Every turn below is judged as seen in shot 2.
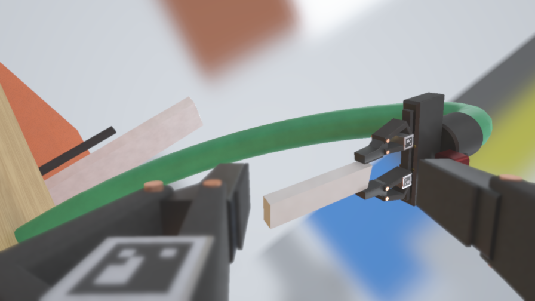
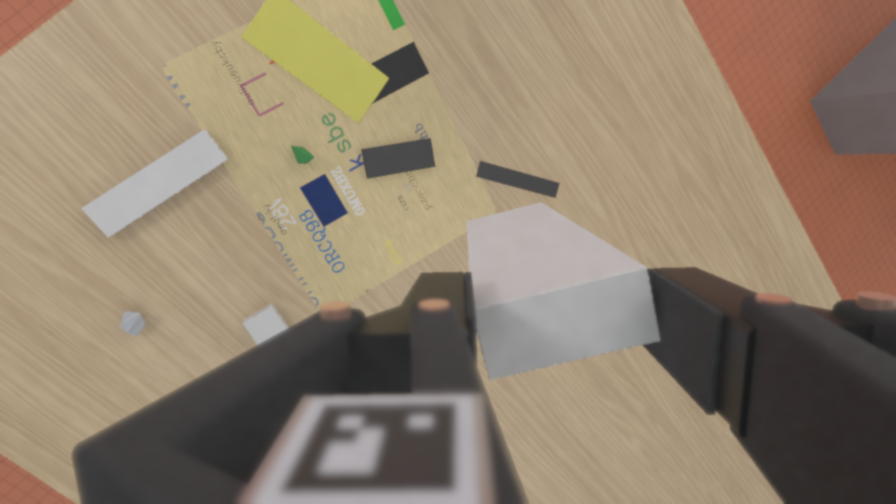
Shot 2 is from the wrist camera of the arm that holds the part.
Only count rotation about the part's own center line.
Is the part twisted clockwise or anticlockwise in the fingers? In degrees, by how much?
13 degrees anticlockwise
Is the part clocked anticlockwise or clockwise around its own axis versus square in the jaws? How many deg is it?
13 degrees anticlockwise
